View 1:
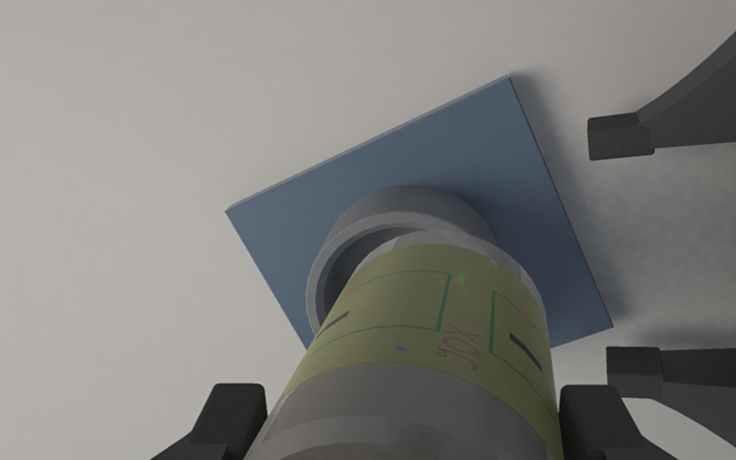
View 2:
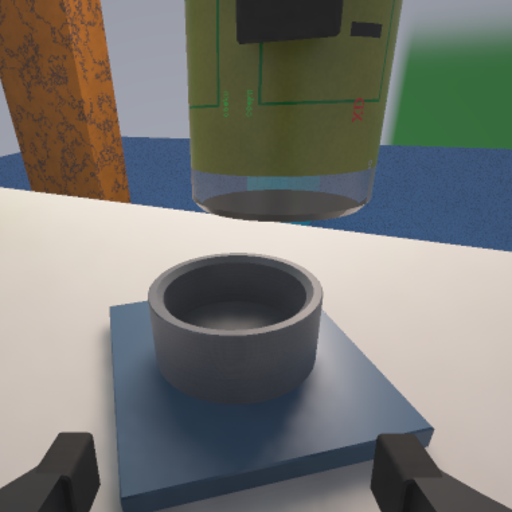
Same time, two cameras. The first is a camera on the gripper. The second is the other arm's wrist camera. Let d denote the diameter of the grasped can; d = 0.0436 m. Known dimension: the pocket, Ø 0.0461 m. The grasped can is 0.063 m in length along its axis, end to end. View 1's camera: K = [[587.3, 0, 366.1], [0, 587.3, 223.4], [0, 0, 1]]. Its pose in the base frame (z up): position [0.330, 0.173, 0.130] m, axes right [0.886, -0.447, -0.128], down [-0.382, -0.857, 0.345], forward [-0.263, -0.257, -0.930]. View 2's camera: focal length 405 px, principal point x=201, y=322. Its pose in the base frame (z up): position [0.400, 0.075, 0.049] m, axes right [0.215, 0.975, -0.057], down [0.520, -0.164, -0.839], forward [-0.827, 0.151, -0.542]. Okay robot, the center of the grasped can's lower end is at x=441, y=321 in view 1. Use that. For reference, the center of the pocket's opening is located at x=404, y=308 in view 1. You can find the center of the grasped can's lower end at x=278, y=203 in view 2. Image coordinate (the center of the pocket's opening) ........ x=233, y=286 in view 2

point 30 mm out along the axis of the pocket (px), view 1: x=395, y=371
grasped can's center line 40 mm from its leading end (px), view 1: x=414, y=447
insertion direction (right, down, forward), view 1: [0.13, -0.34, 0.93]
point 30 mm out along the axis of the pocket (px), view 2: x=232, y=192
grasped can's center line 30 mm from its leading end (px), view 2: x=286, y=64
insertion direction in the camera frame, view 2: [0.06, 0.84, 0.54]
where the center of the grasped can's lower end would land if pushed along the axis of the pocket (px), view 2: x=273, y=305
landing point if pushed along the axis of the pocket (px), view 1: x=442, y=264
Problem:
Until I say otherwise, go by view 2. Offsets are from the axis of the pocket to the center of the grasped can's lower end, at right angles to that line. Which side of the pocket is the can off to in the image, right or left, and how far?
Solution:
Right, 12.3 mm
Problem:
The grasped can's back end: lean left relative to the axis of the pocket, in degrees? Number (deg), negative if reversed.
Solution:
-1
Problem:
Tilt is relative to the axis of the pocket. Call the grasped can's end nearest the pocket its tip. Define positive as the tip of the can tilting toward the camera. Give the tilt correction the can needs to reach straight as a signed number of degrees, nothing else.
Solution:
-5
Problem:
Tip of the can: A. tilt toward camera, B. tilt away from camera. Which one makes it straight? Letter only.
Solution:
B
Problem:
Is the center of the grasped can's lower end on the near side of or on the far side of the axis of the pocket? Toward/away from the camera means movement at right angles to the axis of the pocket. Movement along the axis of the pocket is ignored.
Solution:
near side
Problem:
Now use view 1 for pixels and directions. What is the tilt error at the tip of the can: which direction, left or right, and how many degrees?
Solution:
Right, 6°
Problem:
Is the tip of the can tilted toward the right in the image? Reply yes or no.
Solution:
yes
